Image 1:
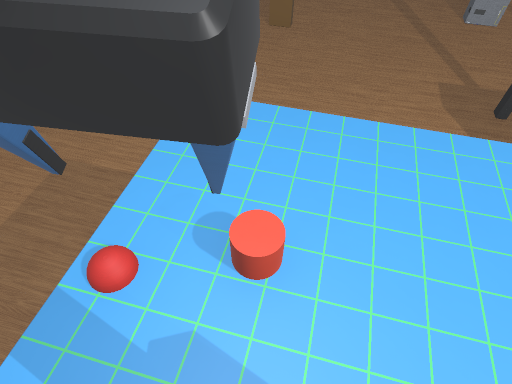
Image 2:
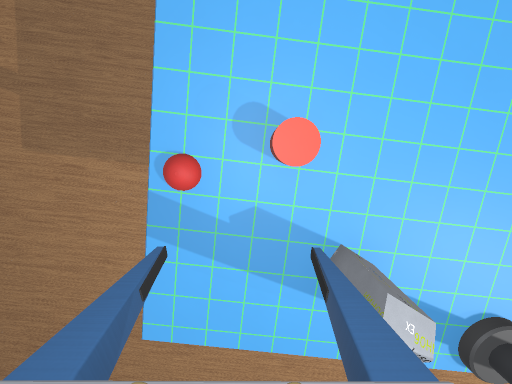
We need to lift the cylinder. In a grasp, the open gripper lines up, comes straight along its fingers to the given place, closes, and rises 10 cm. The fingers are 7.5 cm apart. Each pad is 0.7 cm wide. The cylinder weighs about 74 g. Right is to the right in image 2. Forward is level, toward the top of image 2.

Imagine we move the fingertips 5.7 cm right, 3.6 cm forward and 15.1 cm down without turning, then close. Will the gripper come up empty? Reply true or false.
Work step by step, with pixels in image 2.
Open fingertips: [265, 165] and [330, 166]
Their height above the table: 1.8 cm
Way in: clear.
The fingers overlap it by 1.0 cm from their tips.
They only catch its edge, so the first finger pushes it aside.
Answer: true
